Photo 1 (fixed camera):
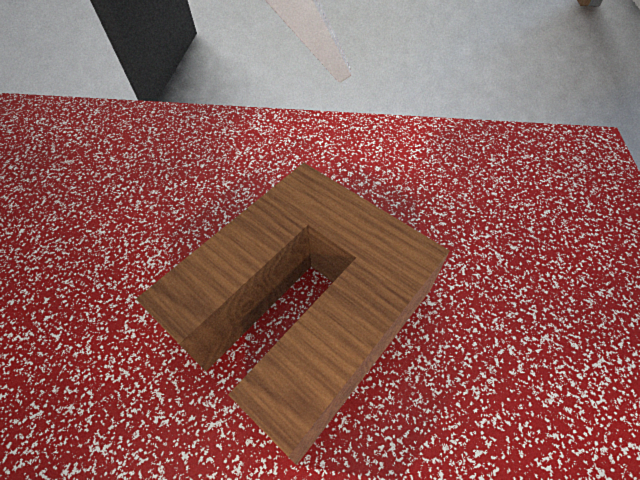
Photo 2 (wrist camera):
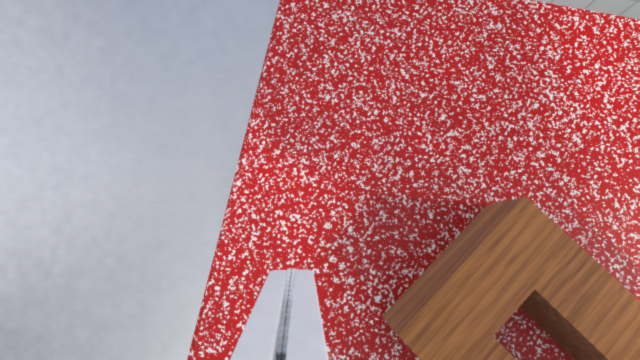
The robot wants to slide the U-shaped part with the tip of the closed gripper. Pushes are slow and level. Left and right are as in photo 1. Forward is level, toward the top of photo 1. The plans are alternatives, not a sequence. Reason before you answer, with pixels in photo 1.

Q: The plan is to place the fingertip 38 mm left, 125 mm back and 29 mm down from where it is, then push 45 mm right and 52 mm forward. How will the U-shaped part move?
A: Center of mass: [306, 287]
Path: [251, 336] to [361, 224]
Looking along the push, its line passes 1 mm right of the center of mass.
That leaves almost no lever to turn it.
Answer: It slides along with almost no turn.

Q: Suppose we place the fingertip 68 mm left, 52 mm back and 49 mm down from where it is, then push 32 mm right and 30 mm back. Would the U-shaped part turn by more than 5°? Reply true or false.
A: Center of mass: [306, 287]
Path: [216, 216] to [272, 264]
Looking along the push, its line passes 2 mm left of the center of mass.
That leaves almost no lever to turn it.
Answer: false

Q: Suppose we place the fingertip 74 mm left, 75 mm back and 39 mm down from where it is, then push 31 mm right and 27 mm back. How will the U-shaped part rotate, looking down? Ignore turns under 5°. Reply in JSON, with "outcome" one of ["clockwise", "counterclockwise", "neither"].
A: Center of mass: [306, 287]
Path: [191, 242] to [251, 293]
Looking along the push, its line passes 17 mm right of the center of mass.
Pushing on the right turns it counterclockwise.
Answer: {"outcome": "counterclockwise"}

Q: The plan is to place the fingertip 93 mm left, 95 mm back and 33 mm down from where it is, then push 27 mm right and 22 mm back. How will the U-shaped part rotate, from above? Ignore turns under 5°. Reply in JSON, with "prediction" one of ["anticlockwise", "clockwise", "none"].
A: Center of mass: [306, 287]
Path: [133, 272] to [183, 320]
Looking along the push, its line passes 44 mm right of the center of mass.
Pushing on the right turns it counterclockwise.
Answer: {"prediction": "anticlockwise"}

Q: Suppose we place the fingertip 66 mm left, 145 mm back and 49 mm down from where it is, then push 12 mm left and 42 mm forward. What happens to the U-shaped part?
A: Center of mass: [306, 287]
Path: [185, 403] to [177, 305]
Looking along the push, its line passes 58 mm left of the center of mass.
Pushing on the left turns it clockwise.
Answer: It slides, and turns clockwise by about 15° (seen from above).
